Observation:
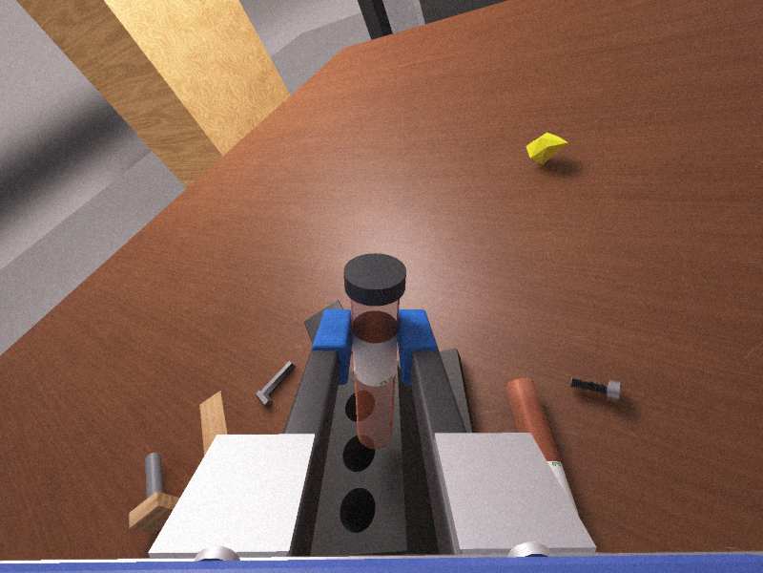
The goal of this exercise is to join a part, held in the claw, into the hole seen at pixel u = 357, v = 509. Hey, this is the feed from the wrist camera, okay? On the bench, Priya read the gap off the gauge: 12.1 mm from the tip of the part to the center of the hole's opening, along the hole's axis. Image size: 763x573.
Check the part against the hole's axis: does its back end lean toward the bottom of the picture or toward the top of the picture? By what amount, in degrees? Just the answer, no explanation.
up, 10°
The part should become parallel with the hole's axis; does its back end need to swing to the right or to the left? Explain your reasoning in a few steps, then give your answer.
Leading end at (374, 433)
50 mm back along its center line: (375, 359)
If it were straight, that would be at (322, 384)
The difference has a component of 47.2 px to the right
At about 2.53 px/mm, that's 47.2 / 2.53 = 18.7 mm
Its back end leans asin(18.7 / 50) = 22° that way, so its leading end points to the left
Answer: left
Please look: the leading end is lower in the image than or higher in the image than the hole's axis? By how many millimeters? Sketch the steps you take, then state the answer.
Leading end at (374, 433), hole at (357, 509)
Gap along the axis ≈ 12.1 mm
Pushed straight in, it lands at (384, 442)
Its miss has a component of 64.1 px toward the top of the picture
Scale that way ≈ 2.38 px/mm
Offset = 64.1 / 2.38 = 26.9 mm
Answer: higher, 26.9 mm
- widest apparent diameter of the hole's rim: 45 px
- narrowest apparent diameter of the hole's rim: 35 px
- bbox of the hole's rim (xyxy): [339, 487, 375, 532]
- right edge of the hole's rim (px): (375, 507)
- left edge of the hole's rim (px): (339, 511)
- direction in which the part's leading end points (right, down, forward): [-0.01, 0.79, 0.61]
